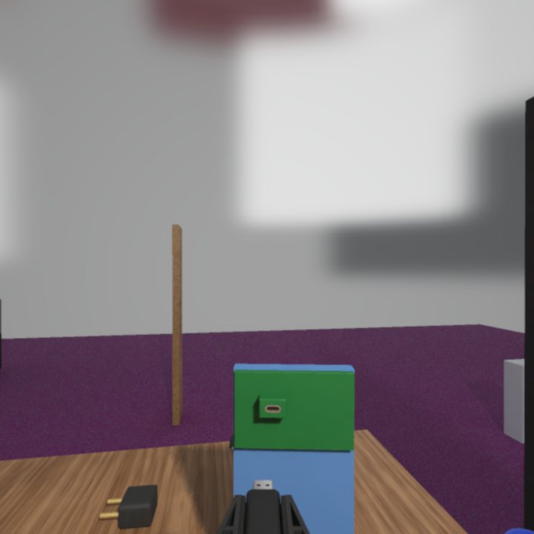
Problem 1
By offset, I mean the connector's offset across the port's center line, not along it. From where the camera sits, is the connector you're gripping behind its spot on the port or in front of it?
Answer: In front

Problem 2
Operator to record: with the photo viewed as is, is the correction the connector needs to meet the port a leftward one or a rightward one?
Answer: Rightward
